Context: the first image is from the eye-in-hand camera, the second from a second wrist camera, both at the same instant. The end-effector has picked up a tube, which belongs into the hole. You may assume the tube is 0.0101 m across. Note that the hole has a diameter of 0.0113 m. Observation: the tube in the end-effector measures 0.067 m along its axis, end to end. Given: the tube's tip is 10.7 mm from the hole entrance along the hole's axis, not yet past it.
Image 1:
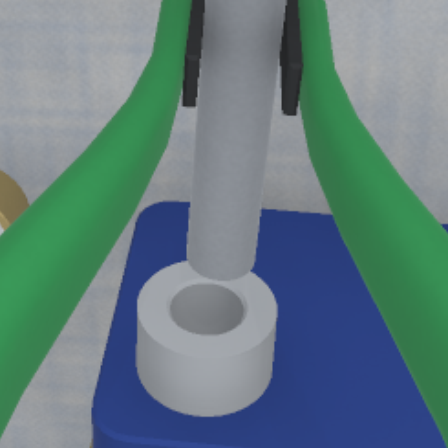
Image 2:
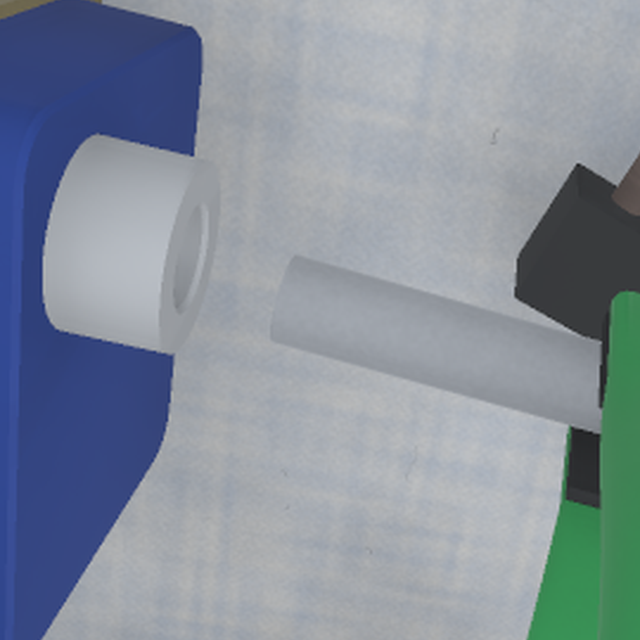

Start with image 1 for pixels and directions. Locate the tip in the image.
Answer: (220, 256)

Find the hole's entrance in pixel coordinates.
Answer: (207, 305)

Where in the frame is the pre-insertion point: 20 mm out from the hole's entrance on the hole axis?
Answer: (212, 198)

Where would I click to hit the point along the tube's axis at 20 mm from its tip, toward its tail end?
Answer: (231, 145)

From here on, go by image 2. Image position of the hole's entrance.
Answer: (191, 258)

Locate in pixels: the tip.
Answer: (285, 298)

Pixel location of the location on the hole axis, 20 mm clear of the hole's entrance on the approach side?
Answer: (372, 299)

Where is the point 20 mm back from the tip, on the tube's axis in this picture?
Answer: (460, 348)

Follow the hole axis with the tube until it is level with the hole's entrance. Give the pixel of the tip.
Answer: (187, 276)

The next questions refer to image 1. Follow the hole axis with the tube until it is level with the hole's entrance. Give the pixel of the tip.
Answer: (217, 311)

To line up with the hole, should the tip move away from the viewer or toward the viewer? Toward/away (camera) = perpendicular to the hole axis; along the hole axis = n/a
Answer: Away

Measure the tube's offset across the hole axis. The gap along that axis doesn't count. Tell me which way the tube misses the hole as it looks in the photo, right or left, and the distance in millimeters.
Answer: Right, 1.7 millimeters

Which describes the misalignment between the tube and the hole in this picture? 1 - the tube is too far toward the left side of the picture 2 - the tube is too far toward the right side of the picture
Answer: 2

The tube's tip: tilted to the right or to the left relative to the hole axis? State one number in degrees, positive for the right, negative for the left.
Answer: -1.9

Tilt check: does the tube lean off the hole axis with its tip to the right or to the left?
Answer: Left

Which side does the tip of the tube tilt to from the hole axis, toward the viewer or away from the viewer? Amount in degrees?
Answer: 3.2 degrees away

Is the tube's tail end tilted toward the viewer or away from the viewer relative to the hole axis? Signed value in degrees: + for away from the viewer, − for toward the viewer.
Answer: -3.2

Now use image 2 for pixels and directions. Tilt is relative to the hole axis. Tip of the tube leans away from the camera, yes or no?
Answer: Yes
